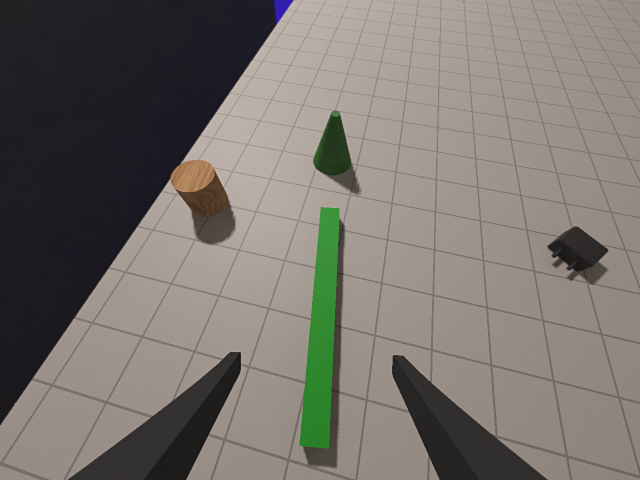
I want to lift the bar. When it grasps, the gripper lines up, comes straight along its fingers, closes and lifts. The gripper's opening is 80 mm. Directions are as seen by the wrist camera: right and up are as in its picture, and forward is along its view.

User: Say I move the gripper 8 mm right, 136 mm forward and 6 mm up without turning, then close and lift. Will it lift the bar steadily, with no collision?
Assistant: Yes
